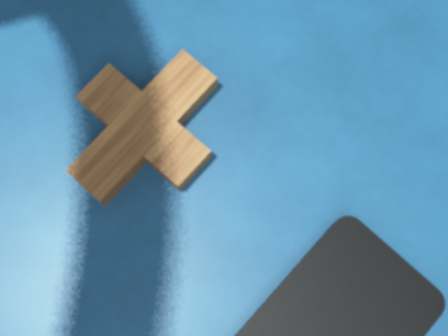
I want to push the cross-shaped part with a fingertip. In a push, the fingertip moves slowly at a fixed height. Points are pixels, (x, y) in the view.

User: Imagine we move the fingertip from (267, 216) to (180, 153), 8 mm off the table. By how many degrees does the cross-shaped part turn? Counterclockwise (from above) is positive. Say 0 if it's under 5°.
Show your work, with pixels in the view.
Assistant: In the view, it goes mostly left.
The center of mass is at (144, 127).
The push's line passes through the center of mass.
Pushing left, through the center of mass, slides it with almost no turn.
Answer: 0
